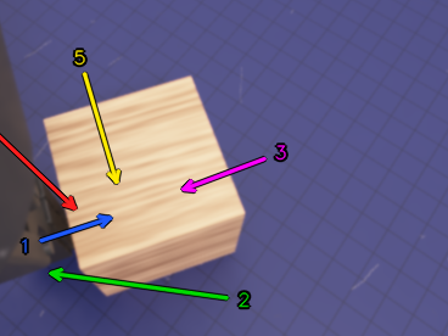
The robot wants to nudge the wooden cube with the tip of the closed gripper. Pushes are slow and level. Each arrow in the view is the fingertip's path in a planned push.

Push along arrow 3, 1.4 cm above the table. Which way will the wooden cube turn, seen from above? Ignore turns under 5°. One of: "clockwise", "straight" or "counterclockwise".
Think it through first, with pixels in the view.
The push goes from (264, 158) to (183, 189).
In the view, it goes mostly left.
The center of mass is at (146, 191). Projected to the push's height, it's at (149, 200).
The push's line passes through the center of mass.
Pushing left, through the center of mass, slides it with almost no turn.
Answer: straight
